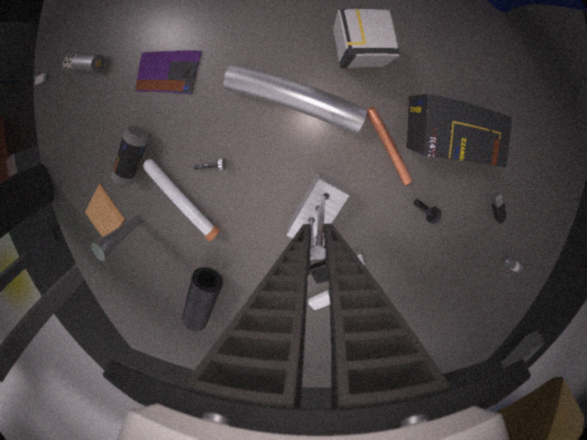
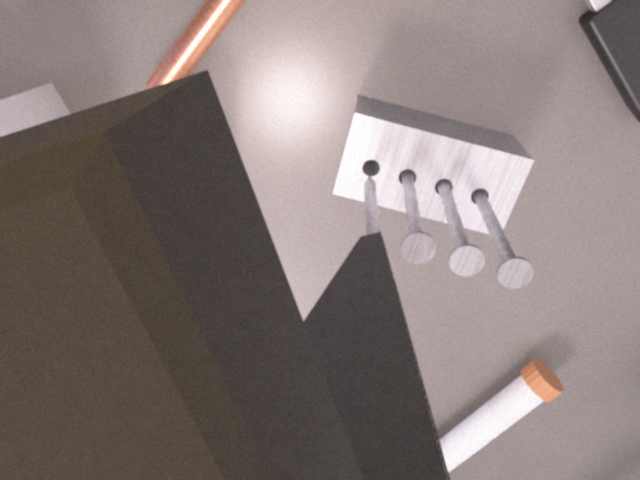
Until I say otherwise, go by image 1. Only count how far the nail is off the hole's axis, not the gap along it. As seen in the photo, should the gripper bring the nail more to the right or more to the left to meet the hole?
It should bring it more to the right.
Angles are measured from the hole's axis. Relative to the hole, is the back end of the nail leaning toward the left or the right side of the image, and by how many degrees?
Toward the left side, 4 degrees
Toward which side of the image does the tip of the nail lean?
Right
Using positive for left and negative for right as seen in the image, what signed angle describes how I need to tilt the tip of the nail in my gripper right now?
4°
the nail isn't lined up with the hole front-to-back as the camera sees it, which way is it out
forward, toward the camera
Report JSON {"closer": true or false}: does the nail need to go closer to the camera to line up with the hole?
{"closer": false}
